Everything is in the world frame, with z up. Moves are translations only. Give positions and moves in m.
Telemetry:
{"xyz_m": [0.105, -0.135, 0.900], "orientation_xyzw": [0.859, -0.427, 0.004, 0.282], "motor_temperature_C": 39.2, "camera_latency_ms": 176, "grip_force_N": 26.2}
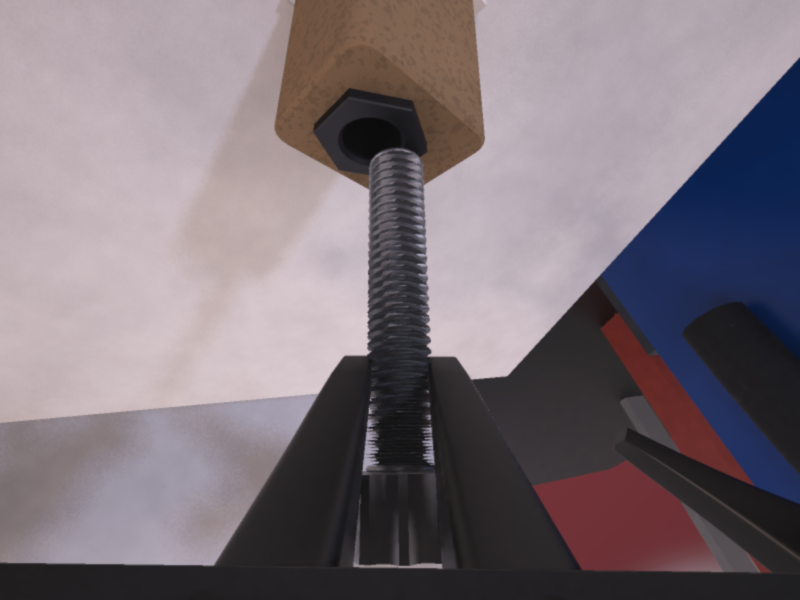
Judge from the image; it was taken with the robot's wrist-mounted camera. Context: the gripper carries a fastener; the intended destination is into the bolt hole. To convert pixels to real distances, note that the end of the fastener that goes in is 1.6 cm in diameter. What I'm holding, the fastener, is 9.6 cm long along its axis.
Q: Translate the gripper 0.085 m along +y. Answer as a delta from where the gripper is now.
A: [0.000, 0.085, 0.000]
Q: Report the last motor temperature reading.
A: 39.2 C
